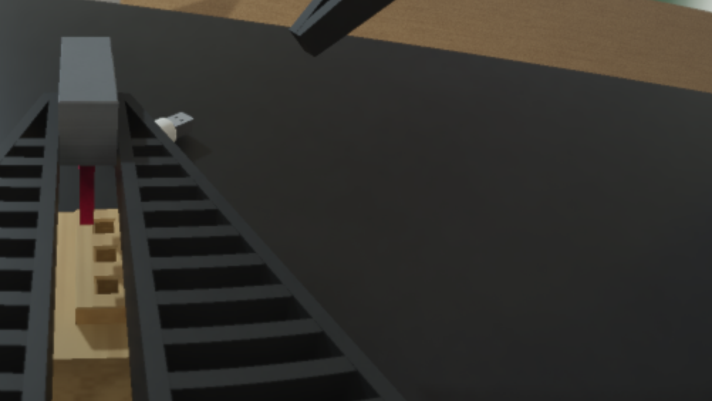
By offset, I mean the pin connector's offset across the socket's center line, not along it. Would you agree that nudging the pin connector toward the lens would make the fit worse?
No
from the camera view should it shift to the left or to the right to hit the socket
to the right
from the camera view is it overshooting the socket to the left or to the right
to the left
